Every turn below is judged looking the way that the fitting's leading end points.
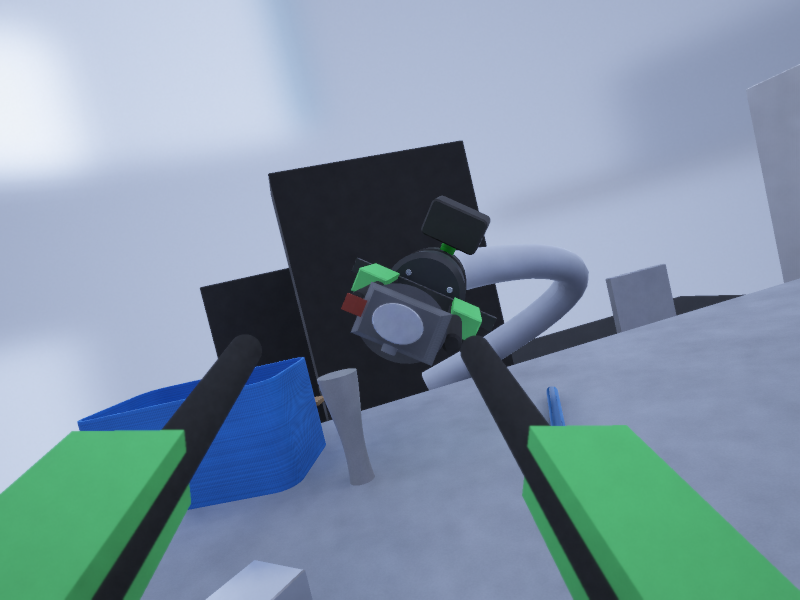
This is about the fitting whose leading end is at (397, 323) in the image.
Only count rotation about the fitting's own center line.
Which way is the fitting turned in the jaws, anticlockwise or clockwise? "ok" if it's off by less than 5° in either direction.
ok
